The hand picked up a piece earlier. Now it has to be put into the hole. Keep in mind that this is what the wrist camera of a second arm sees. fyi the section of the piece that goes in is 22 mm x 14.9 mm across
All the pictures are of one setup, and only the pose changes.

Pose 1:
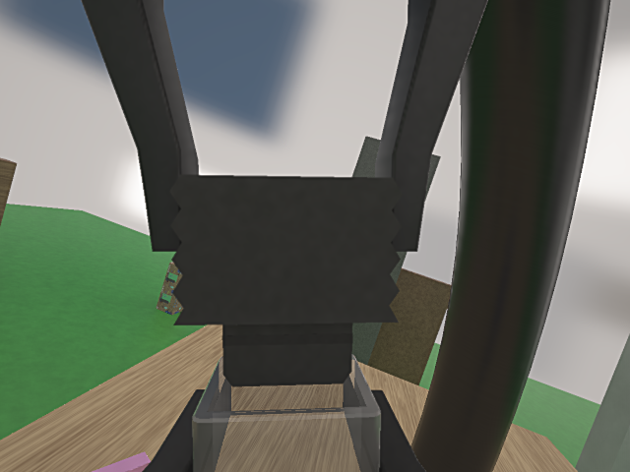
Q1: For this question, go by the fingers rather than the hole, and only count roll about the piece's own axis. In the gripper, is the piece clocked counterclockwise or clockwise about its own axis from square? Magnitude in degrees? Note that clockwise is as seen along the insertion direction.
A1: 0 degrees
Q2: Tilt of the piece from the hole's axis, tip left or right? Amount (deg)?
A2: 0 degrees
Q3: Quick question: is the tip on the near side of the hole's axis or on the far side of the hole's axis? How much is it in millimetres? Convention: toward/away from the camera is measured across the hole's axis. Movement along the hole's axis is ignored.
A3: 0 mm
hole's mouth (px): (288, 379)
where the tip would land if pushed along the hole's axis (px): (288, 379)

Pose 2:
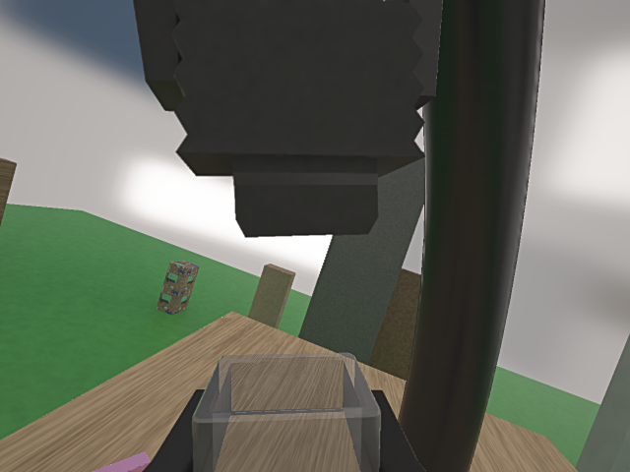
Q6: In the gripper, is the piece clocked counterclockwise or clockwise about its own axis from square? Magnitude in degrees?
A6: 0 degrees
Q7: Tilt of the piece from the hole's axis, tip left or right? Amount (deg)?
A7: right, 2 degrees
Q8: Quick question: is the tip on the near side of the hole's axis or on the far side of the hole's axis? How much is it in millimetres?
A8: near side, 5 mm
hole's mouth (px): (288, 379)
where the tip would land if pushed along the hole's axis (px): (300, 393)

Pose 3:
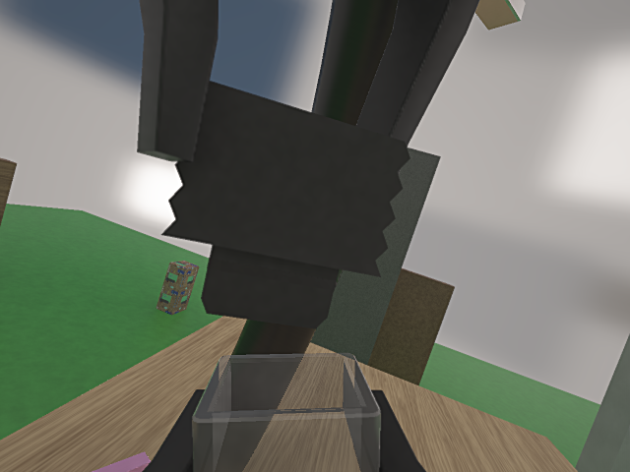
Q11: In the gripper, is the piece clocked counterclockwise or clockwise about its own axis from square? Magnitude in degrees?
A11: clockwise, 26 degrees
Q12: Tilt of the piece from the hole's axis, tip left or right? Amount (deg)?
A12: left, 12 degrees
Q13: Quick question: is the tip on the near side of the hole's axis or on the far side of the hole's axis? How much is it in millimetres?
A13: far side, 1 mm
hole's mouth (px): (288, 379)
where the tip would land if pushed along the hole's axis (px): (260, 378)

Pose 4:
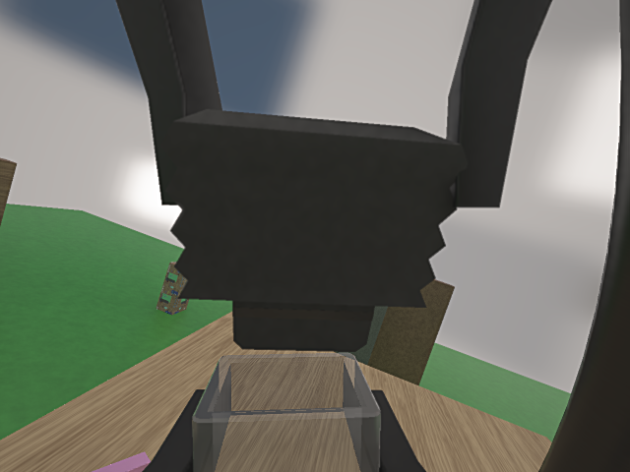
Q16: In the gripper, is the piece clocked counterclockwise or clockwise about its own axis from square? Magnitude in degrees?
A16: counterclockwise, 18 degrees
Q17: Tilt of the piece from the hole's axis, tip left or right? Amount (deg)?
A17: left, 4 degrees
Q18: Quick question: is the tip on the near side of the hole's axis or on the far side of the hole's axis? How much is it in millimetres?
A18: near side, 1 mm
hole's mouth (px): (288, 379)
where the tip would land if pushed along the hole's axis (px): (298, 382)
